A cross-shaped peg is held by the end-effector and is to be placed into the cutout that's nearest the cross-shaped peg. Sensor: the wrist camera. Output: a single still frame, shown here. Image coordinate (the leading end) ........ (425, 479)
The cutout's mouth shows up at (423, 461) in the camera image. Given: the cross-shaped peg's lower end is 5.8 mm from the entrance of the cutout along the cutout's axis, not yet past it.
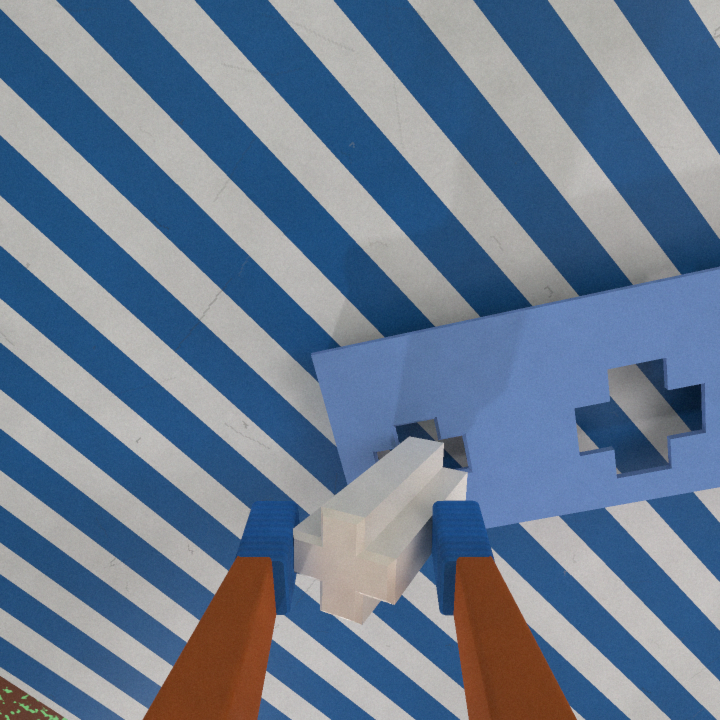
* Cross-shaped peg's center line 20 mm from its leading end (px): (393, 512)
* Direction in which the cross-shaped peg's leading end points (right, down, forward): [0.44, -0.18, 0.88]
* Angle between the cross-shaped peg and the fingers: 27 degrees
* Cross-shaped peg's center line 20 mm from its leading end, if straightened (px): (433, 531)
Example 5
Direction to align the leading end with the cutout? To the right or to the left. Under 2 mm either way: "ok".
ok
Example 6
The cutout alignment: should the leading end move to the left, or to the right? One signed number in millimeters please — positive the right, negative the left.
-0.1
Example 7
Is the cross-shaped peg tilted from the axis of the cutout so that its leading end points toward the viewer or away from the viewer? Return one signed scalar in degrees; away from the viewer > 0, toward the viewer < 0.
14
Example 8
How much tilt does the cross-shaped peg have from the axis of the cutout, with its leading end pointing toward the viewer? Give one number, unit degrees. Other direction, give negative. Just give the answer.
-14
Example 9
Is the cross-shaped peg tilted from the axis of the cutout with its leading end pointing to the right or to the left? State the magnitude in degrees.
Right, 23 degrees
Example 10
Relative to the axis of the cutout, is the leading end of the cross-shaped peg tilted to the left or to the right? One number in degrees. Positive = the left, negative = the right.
-23
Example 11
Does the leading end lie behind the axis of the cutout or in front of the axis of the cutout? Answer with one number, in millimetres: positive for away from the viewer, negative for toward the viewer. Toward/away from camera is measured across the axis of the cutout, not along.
1.3
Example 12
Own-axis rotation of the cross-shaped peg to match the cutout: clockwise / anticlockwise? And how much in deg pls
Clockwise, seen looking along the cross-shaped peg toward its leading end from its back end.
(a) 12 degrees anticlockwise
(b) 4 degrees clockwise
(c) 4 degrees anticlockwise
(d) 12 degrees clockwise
a
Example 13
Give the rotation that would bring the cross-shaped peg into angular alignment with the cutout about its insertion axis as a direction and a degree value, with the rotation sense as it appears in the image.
anticlockwise 12 deg
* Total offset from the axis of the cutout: 1.3 mm
